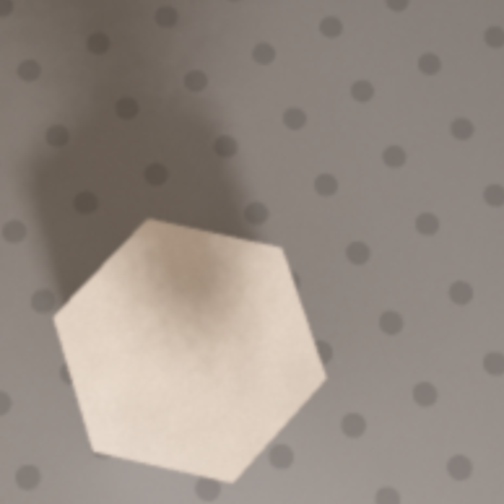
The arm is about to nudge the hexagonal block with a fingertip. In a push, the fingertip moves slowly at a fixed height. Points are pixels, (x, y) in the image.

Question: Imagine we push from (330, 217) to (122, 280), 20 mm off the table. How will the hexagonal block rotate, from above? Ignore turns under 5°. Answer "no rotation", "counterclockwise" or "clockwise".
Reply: counterclockwise
